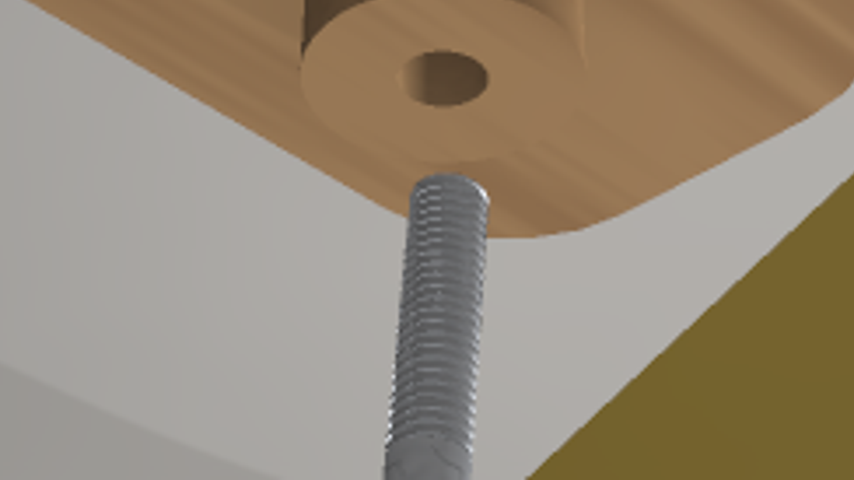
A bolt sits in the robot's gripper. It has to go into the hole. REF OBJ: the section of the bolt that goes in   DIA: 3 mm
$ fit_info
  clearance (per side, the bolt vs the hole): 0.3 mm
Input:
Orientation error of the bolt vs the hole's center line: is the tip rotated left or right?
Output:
right
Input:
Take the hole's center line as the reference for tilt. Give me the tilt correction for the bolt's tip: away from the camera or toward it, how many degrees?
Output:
Toward the camera, 5.8°
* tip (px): x=449, y=196
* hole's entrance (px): x=443, y=79
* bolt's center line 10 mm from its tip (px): x=430, y=439
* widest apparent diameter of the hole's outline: 91 px
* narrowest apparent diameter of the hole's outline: 55 px
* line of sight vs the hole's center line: 54.0°
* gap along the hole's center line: 5.3 mm
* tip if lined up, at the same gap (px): x=442, y=196
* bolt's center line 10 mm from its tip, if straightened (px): x=449, y=456
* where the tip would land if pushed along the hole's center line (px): x=449, y=79
